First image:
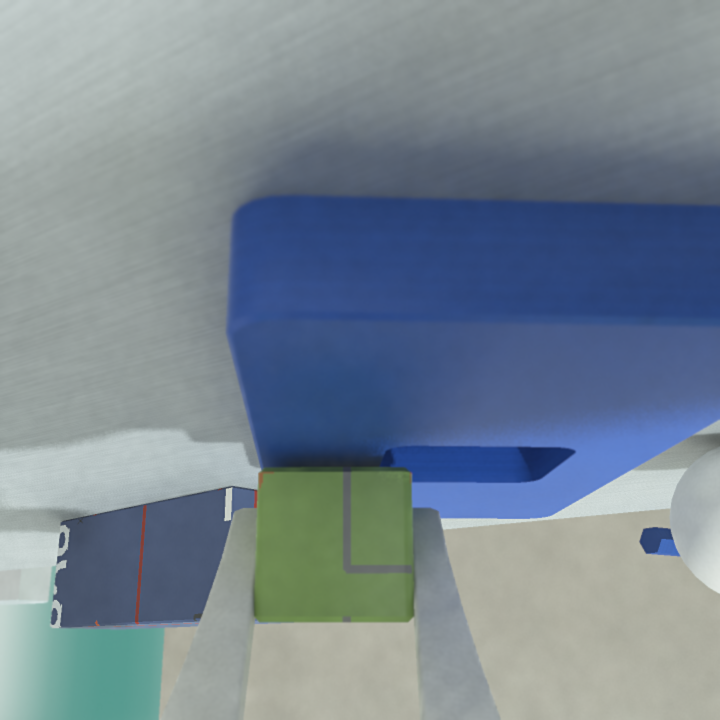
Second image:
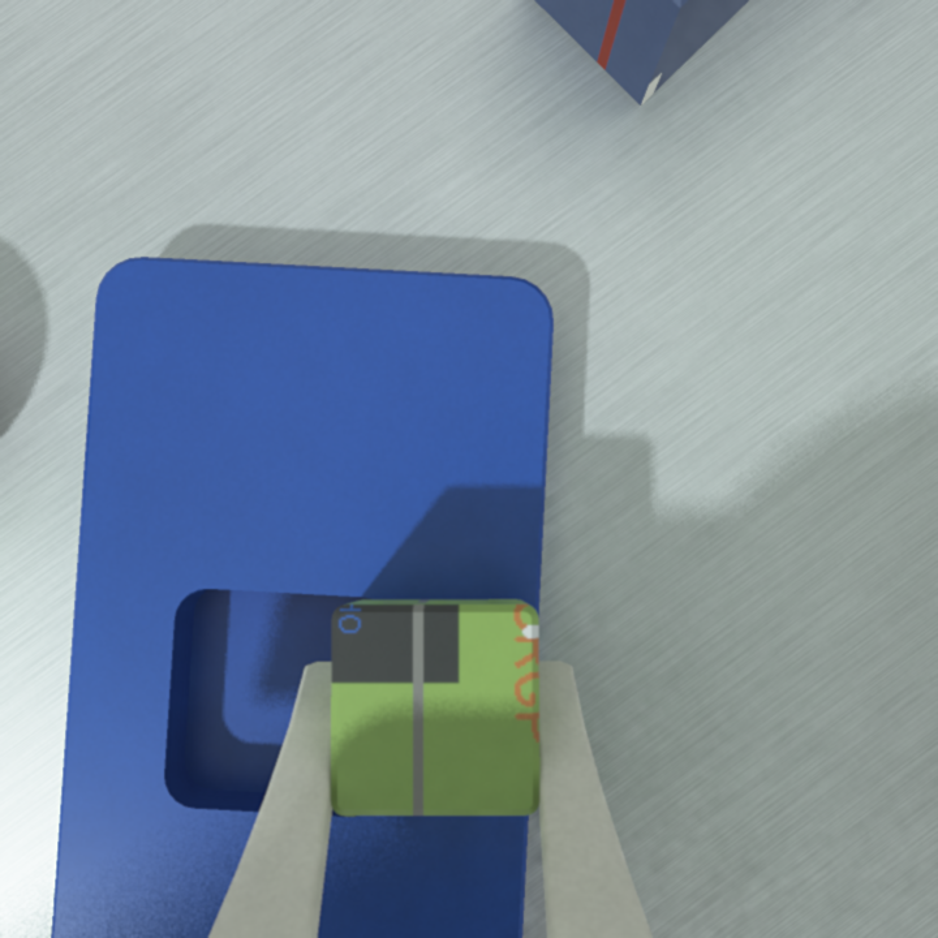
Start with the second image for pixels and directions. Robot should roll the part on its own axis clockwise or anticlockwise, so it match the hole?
clockwise

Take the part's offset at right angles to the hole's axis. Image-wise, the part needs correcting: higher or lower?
Lower

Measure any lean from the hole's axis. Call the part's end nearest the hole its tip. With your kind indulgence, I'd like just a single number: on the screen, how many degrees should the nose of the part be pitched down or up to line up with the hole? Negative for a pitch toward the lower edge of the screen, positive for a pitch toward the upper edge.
+2°

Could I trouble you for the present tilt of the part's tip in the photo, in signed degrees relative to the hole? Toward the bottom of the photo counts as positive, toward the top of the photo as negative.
+2°

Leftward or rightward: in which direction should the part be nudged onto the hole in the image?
Leftward
